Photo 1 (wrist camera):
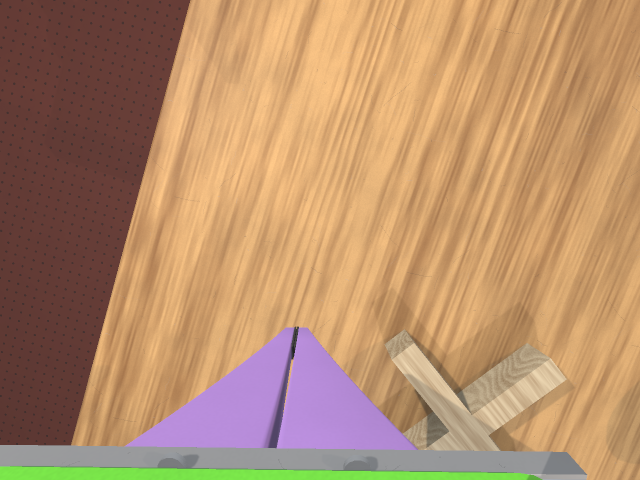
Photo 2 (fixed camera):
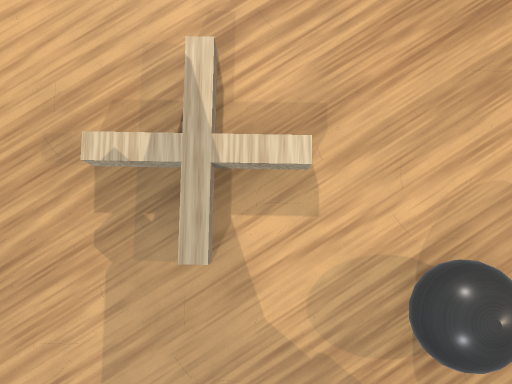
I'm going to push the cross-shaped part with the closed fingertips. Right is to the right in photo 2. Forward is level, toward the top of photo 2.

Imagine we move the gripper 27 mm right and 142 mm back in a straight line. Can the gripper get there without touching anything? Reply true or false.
true
